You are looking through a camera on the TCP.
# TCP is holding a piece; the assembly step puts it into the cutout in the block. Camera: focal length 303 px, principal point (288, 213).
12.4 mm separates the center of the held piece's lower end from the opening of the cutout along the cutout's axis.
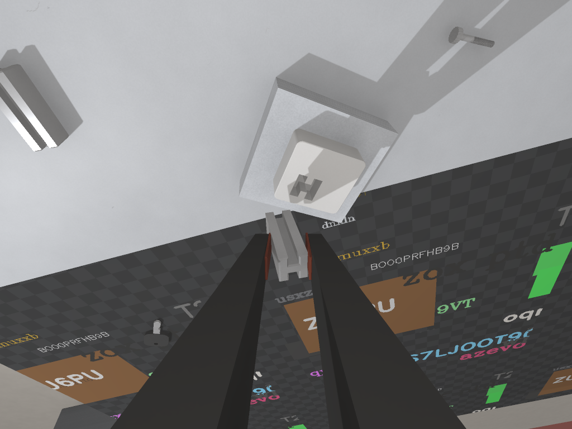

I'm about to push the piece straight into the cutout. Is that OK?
Not yet. Swing the piece's back end 8° left and 6° farther from the camera, pivoting on its tip. Turn it 22° clockwise, as seen from its back end. Move the piece 17.6 mm right and 9.6 mm closer to the camera. Then push it straight in.
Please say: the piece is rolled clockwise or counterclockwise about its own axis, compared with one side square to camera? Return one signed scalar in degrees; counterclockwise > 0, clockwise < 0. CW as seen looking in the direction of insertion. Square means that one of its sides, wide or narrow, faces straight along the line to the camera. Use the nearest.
-13
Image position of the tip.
(278, 221)
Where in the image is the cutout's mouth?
(305, 187)
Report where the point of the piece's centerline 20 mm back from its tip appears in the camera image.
(285, 243)
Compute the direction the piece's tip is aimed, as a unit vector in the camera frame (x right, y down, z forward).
[-0.21, -0.52, 0.83]
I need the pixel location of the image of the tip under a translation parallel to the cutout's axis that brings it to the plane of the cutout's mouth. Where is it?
(276, 206)
